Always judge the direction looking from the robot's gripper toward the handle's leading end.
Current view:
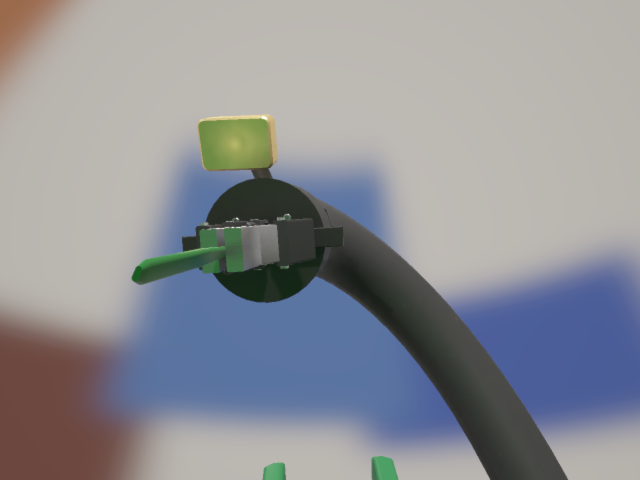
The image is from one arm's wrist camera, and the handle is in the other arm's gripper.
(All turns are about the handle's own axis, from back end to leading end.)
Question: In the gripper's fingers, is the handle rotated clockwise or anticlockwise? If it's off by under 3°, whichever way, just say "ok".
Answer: anticlockwise
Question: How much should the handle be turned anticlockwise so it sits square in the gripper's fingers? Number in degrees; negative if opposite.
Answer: -30
